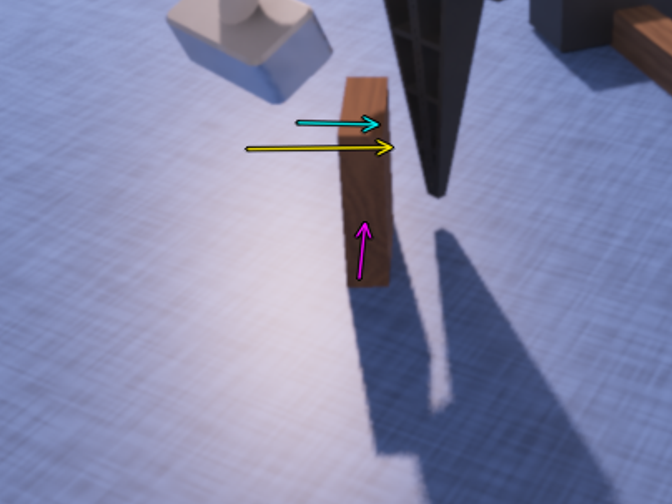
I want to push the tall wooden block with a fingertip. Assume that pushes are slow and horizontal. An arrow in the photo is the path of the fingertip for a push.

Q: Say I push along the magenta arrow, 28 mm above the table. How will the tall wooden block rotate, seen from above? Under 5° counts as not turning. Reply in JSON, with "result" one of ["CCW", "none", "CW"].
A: {"result": "none"}
